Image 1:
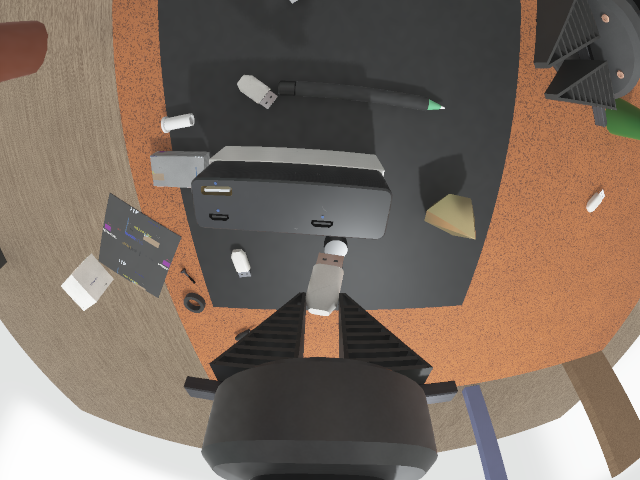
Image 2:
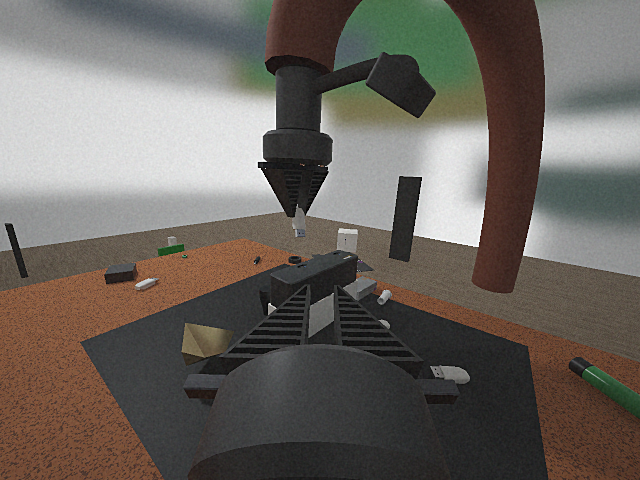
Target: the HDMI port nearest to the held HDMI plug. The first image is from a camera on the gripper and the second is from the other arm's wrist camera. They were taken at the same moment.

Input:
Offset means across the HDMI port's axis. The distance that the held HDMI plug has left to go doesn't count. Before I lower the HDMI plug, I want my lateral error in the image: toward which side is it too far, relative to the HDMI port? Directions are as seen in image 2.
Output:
The left.

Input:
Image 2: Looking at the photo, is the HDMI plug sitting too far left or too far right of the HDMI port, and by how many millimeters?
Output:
Too far left, 3.0 mm

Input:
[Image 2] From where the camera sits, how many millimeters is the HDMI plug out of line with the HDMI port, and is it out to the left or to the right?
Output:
3.0 mm, to the left

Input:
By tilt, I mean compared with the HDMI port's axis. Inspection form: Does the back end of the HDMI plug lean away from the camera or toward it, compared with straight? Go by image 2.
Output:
The back end leans 20° away from the camera.

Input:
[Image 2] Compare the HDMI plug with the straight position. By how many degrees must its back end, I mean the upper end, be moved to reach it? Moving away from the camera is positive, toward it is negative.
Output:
-20°

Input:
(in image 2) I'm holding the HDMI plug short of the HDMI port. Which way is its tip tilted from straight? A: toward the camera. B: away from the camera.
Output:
A

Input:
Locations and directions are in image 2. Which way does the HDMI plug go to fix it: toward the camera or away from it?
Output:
Away from the camera, 4.9 mm.

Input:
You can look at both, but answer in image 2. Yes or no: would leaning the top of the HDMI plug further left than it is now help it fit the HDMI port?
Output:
no

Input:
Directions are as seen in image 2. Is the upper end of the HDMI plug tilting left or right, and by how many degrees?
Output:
Left, 6 degrees

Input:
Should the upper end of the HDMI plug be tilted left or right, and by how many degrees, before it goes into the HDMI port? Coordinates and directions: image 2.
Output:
Right, 6 degrees
